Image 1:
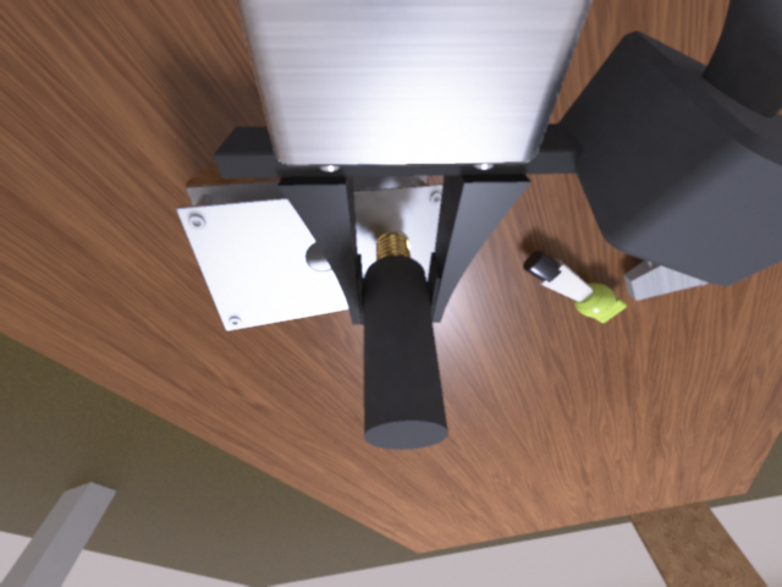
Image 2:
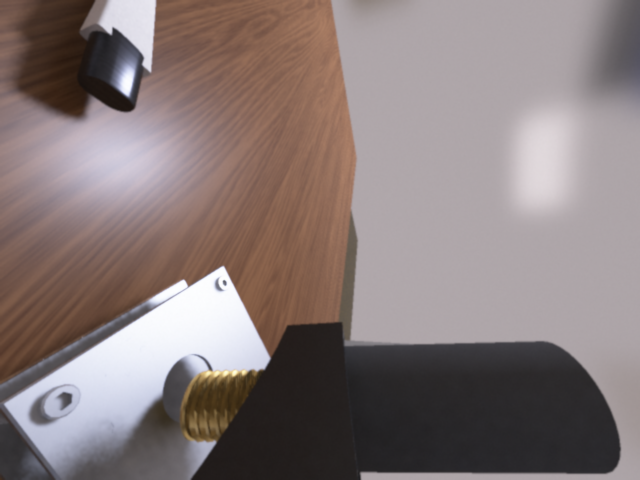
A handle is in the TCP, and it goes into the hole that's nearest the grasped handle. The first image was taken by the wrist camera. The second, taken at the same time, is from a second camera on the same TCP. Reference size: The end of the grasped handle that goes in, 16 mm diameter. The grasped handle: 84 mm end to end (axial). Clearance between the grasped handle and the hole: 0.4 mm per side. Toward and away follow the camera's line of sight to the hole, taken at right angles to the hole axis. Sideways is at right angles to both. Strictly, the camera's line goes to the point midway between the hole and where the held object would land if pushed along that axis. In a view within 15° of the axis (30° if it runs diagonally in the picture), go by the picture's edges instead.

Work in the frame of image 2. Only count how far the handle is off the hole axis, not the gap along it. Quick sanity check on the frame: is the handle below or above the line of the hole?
Below

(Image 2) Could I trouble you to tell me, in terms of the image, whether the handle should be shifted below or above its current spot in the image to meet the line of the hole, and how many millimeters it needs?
Above, 4 mm

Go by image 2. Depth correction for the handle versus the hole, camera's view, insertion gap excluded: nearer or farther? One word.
farther

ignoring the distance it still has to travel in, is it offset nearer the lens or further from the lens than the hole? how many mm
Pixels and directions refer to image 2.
nearer the lens, 1 mm

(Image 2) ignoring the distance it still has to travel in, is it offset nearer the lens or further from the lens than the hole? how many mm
nearer the lens, 1 mm

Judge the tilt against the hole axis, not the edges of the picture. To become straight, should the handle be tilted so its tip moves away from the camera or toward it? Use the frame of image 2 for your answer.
It should be tilted so its tip moves away from the camera.

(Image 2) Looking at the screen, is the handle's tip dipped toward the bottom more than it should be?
No

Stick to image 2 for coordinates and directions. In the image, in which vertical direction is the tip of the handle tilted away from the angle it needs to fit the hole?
Up

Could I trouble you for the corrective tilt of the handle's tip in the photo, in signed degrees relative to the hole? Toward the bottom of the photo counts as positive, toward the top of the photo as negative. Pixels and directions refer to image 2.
+5.3°
